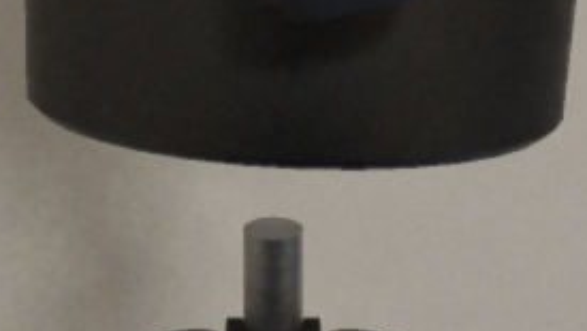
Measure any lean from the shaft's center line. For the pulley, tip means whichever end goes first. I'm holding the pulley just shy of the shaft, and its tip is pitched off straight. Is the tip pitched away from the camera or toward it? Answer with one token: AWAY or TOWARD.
TOWARD
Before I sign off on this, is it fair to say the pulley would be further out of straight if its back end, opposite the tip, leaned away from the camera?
Yes
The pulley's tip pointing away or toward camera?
toward
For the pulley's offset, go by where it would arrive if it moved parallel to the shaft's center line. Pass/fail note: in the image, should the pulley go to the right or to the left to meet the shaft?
To the left
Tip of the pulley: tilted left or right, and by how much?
Left by 2°
